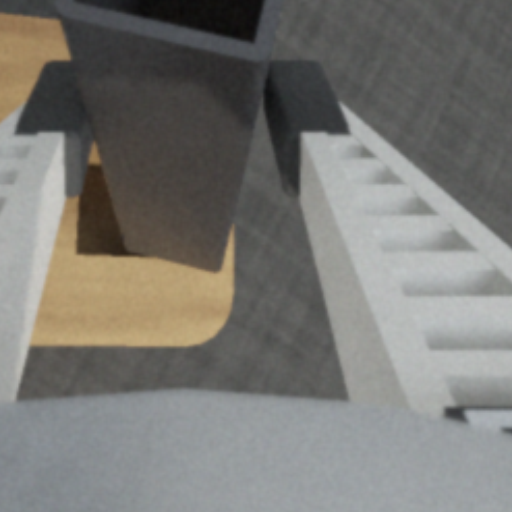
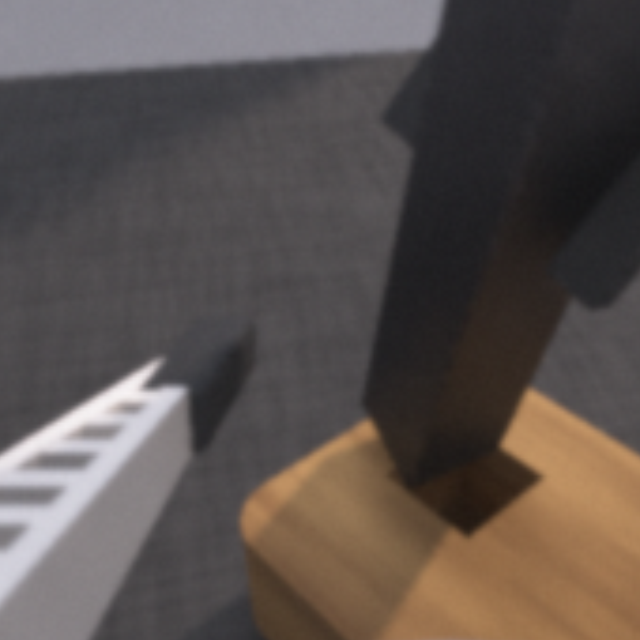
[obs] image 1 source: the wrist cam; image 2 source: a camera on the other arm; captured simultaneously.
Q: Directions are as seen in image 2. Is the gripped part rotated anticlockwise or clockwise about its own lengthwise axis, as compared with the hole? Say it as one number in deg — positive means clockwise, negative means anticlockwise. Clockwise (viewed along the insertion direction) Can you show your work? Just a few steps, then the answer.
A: Across its tip, its midline runs from (405, 379) to (457, 469)
Matched to the hole, that would run from (395, 385) to (467, 462)
So it's rolled about 14° clockwise
So: 14

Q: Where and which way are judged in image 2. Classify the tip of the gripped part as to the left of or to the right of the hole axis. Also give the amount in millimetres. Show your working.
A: Tip at (430, 423), hole at (465, 476)
Gap along the axis ≈ 4.9 mm
Pushed straight in, it lands at (430, 442)
Its miss has a component of 36.4 px to the left
Scale that way ≈ 5.44 px/mm
Offset = 36.4 / 5.44 = 6.7 mm
So: 6.7 mm left

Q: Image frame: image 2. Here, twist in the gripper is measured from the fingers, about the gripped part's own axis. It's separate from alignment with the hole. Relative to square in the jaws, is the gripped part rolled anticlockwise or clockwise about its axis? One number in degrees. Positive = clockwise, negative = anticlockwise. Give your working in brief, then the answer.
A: Across its tip, its midline runs from (405, 379) to (457, 469)
Square in the fingers, that would run from (395, 385) to (467, 462)
So it's rolled about 14° clockwise
So: 14

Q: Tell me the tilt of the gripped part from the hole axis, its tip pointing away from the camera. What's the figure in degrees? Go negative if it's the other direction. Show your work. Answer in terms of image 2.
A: If it were straight, the gripped part would be seen about 48° from end-on
It's seen about 29° from end-on
Its rear end leans 48 - 29 = 19° nearer to the camera, so its tip points further from the camera
So: 19

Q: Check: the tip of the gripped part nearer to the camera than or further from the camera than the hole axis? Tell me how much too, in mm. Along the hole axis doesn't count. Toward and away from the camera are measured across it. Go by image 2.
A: 8.2 mm further

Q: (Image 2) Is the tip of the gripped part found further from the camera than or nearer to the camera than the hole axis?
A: further
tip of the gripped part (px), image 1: (184, 213)
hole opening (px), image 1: (127, 204)
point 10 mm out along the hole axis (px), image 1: (142, 201)
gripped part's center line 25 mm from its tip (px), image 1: (184, 181)
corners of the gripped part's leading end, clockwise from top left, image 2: (358, 398), (451, 361), (503, 448), (408, 491)
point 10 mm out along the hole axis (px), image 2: (467, 434)
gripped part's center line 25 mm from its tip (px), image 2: (454, 352)
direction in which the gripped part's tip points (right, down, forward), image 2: [-0.17, 0.60, 0.78]
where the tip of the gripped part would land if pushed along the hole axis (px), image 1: (175, 214)

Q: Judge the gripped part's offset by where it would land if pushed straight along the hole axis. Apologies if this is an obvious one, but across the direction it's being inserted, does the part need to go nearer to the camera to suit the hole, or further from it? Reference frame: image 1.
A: nearer

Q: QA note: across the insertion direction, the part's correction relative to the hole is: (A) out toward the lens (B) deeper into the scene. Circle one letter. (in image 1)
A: A

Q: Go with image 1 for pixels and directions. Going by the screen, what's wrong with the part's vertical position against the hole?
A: It's low

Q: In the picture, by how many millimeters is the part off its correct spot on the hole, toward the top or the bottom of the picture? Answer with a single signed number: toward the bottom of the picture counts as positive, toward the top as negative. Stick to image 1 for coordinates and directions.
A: +4.1 mm
